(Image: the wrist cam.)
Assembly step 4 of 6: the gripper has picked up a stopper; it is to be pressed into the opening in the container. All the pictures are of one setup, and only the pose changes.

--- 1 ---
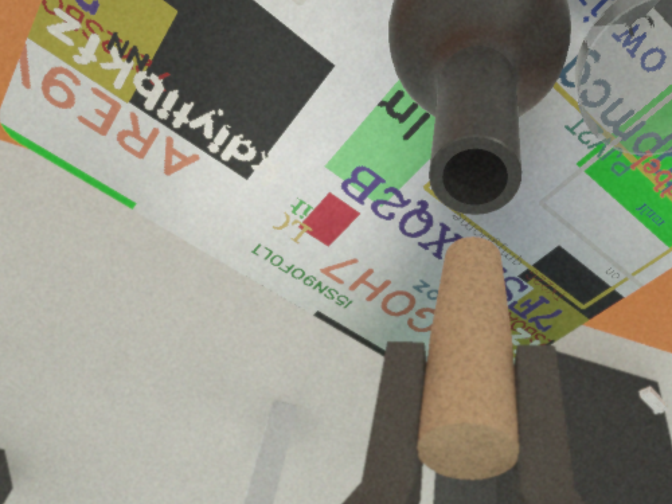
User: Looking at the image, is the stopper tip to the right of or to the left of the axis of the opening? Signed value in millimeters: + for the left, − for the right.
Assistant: 0.0
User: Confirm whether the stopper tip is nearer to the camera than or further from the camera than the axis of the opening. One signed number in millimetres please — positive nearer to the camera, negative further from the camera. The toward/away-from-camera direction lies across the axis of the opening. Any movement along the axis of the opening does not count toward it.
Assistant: 0.0
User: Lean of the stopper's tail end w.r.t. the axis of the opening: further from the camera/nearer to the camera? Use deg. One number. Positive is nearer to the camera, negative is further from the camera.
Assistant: 0
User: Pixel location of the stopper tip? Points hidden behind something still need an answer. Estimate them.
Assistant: x=472, y=259

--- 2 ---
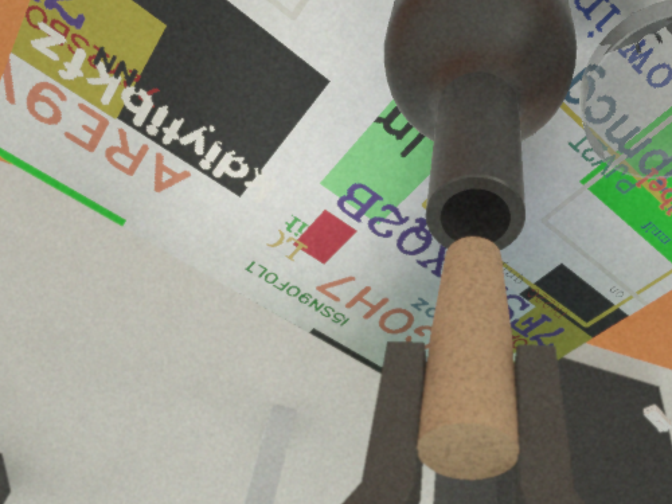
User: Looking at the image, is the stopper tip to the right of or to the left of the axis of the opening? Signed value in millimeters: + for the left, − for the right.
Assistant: 0.2
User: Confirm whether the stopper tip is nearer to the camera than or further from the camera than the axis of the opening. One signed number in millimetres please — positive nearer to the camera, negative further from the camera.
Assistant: 0.0
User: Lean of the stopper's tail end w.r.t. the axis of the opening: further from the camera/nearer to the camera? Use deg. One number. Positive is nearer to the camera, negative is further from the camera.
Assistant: 0
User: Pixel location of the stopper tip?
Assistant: x=473, y=259

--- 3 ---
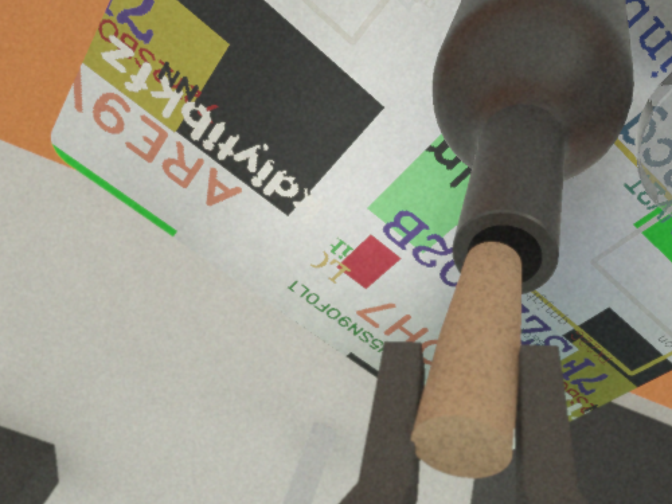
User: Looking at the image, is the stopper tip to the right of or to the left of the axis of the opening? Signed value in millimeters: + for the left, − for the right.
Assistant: 1.8
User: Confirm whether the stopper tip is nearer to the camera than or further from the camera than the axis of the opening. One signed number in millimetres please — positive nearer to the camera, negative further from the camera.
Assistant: -1.4
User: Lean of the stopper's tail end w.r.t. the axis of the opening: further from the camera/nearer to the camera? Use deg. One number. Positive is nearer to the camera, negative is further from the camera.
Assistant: 0
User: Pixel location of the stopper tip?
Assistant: x=493, y=265

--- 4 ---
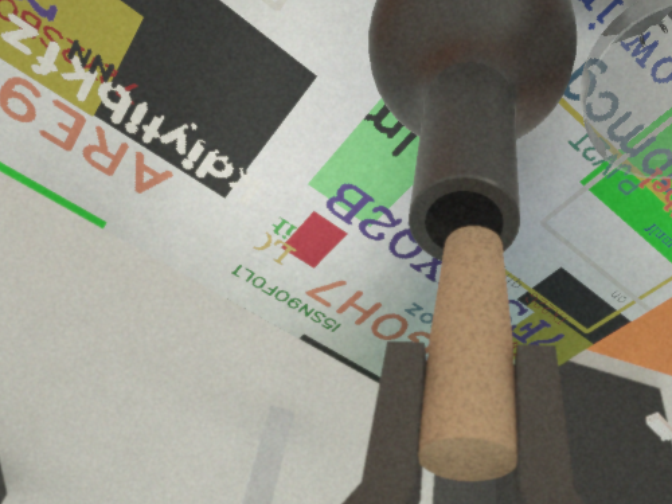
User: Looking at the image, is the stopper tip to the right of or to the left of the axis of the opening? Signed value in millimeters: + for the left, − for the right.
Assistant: -1.9
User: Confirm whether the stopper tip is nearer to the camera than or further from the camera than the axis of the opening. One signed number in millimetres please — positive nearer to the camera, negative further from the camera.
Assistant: -4.7
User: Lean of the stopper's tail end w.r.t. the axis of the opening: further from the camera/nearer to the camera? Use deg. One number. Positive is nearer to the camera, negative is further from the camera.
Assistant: -7
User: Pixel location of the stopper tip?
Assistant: x=473, y=247

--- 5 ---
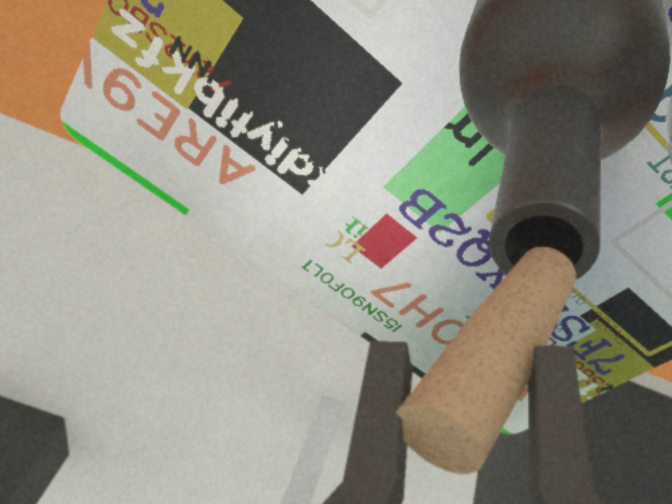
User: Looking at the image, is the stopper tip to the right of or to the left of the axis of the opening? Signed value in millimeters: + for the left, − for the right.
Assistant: -1.3
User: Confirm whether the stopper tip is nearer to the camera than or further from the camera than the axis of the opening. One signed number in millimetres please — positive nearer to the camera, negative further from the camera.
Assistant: -4.1
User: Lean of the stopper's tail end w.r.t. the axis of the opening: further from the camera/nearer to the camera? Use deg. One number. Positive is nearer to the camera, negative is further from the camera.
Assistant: 1
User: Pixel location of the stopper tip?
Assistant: x=548, y=271

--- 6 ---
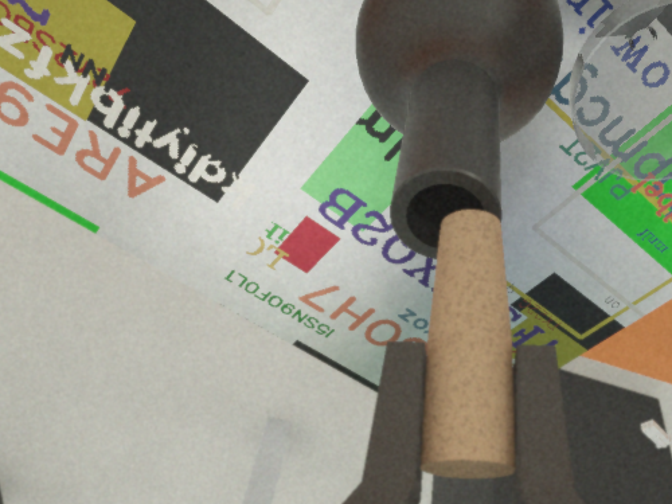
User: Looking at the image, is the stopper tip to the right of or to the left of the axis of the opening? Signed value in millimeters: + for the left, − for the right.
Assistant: -4.7
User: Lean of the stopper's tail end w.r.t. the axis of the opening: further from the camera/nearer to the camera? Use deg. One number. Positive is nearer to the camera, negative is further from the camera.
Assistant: -22
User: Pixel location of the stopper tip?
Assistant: x=470, y=226

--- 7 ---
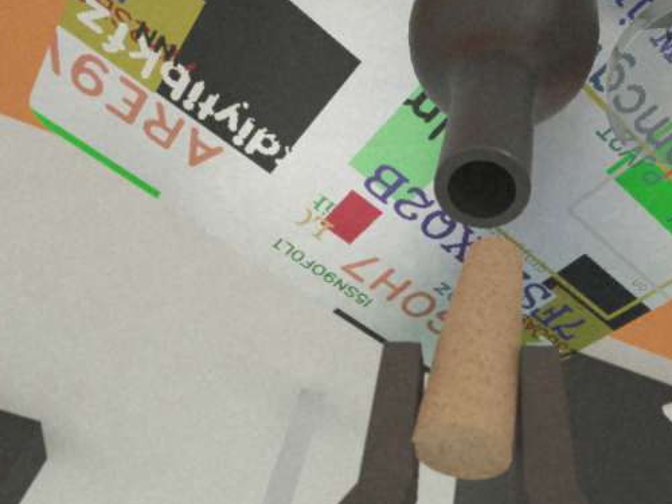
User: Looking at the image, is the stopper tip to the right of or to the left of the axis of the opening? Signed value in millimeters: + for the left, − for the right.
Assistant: -4.2
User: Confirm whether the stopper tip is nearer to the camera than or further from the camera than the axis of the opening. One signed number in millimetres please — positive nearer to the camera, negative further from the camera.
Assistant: -1.6
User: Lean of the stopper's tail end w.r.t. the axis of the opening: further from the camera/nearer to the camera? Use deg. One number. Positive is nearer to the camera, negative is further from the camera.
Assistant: 0
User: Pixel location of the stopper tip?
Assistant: x=494, y=259
